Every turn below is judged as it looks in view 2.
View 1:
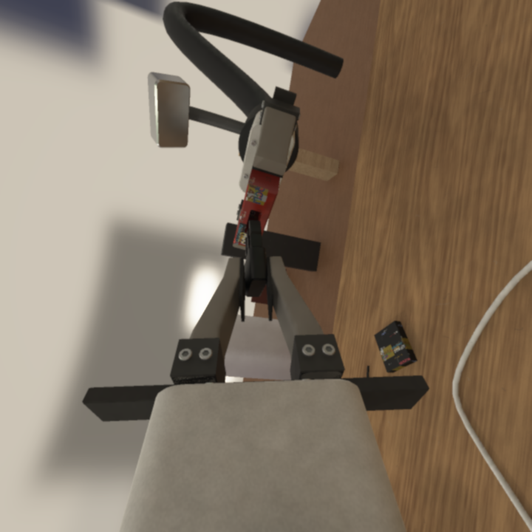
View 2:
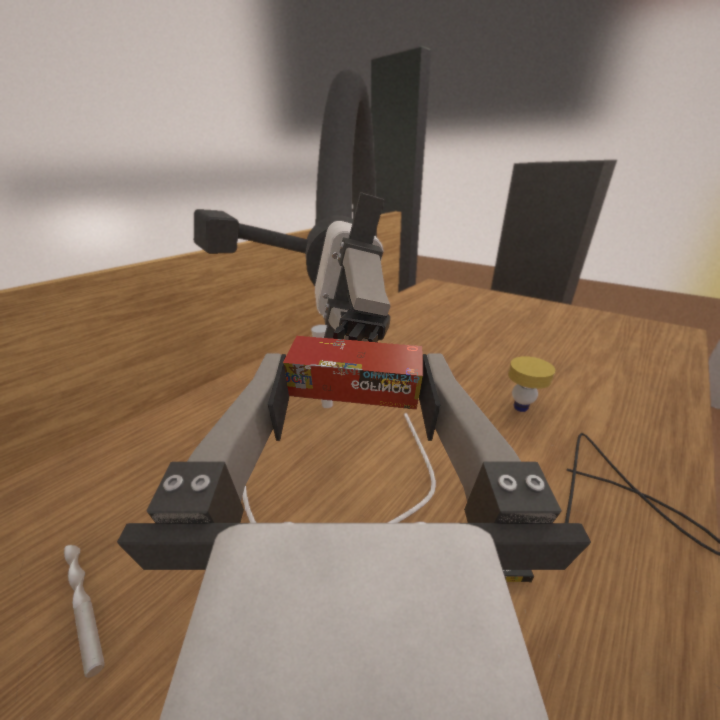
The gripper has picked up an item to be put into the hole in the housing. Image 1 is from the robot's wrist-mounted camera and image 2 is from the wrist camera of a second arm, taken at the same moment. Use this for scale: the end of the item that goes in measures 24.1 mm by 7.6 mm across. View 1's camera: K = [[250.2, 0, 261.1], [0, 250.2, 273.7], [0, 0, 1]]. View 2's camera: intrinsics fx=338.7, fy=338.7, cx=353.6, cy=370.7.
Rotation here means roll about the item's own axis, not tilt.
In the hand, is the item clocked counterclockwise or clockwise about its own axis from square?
counterclockwise

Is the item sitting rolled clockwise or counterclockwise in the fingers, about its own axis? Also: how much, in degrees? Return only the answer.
counterclockwise, 10°

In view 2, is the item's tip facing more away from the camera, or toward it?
toward

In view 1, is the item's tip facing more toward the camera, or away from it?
away
